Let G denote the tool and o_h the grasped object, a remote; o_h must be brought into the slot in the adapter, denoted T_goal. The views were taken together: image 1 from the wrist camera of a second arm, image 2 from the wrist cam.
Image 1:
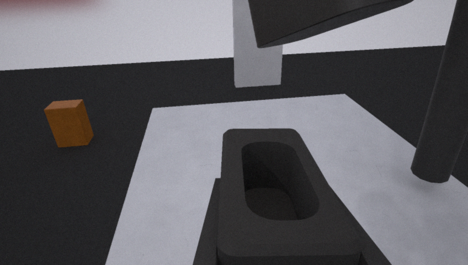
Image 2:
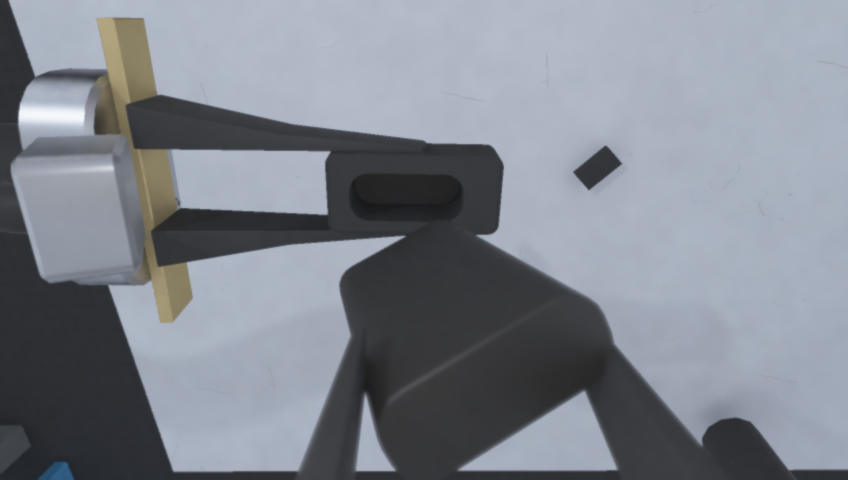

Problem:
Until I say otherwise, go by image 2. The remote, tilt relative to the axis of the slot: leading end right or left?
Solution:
left
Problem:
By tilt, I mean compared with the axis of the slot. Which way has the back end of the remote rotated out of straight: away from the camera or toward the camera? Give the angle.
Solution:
Toward the camera, 12.7°
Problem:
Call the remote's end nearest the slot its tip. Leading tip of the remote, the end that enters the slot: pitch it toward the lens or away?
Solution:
Toward the lens
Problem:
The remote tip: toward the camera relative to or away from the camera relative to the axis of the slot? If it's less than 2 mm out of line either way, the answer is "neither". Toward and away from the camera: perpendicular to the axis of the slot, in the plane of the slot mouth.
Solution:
away
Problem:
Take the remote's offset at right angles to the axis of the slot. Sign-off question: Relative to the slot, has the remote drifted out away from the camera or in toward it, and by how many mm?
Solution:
Out away from the camera, 9.5 mm
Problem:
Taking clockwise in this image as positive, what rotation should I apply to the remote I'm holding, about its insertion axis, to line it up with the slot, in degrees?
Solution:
+26.6°
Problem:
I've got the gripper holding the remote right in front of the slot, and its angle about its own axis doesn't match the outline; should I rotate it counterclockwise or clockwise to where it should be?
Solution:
Rotate it 26.6° clockwise.
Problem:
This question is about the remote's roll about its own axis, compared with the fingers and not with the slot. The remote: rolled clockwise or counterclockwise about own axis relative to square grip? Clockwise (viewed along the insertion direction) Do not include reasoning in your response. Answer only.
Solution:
counterclockwise
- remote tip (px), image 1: (320, 29)
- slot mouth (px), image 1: (274, 171)
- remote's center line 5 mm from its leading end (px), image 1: (316, 9)
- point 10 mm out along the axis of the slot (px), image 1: (276, 142)
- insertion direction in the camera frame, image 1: [0.00, 0.92, 0.39]
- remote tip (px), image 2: (404, 268)
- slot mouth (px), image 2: (406, 198)
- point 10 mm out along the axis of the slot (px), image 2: (406, 206)
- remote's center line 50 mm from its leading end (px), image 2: (447, 321)
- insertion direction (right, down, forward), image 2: [-0.02, -0.39, 0.92]
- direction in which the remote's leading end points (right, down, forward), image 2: [-0.24, -0.19, 0.95]
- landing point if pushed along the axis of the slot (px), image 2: (406, 220)
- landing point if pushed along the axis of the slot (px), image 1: (304, 171)
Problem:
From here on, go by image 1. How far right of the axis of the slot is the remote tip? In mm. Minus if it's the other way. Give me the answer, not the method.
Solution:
9.2
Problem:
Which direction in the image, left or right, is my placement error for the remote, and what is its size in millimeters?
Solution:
Right, 9.2 mm
